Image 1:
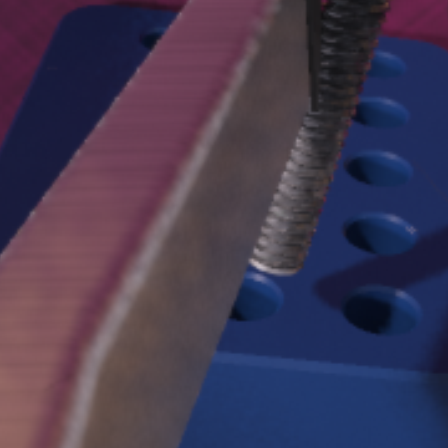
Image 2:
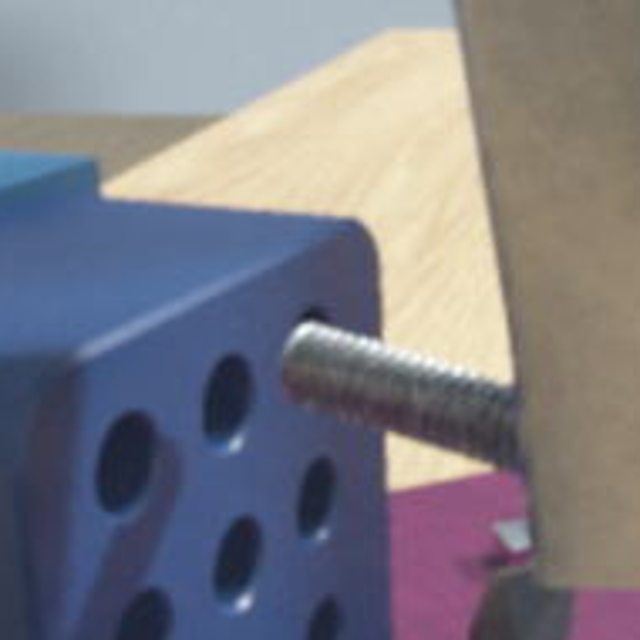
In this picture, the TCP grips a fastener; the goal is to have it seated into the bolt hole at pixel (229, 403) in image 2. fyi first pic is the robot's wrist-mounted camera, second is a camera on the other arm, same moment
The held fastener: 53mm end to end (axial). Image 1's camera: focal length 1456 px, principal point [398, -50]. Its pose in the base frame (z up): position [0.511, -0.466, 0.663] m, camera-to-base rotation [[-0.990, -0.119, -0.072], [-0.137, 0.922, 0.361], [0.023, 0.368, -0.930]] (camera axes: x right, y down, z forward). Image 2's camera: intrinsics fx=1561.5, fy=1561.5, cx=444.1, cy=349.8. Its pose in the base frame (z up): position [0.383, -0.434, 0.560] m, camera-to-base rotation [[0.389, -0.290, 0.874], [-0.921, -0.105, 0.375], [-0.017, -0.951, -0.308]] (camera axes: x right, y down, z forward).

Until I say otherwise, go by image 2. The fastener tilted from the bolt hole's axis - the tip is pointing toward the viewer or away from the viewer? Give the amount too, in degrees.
away, 8°
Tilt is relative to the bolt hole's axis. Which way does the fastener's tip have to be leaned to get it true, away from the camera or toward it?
Toward
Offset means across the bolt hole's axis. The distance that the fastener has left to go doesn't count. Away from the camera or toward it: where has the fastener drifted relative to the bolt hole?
Toward it
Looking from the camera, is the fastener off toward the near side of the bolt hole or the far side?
Near side
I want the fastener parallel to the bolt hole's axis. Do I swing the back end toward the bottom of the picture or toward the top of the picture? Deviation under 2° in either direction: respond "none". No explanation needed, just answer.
up
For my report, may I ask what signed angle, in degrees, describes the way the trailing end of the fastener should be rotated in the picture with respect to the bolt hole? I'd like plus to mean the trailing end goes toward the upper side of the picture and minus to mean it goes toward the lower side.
+9°
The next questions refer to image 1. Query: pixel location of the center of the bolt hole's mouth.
[242, 295]
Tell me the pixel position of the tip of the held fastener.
[271, 259]
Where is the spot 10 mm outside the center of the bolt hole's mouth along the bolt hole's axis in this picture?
[249, 228]
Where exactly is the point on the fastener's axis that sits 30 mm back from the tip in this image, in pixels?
[345, 36]
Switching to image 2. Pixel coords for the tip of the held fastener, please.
[301, 362]
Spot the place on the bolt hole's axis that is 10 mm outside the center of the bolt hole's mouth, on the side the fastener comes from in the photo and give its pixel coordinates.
[317, 415]
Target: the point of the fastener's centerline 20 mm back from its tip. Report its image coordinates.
[477, 417]
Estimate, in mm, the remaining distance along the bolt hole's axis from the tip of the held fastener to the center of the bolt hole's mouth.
10 mm
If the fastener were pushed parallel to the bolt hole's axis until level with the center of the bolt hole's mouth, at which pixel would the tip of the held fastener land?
[209, 351]
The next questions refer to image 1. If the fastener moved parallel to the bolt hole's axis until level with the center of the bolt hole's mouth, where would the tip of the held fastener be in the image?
[263, 328]
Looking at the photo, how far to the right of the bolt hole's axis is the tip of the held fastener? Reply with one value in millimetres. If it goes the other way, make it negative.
3
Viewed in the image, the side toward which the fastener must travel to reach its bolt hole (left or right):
Left
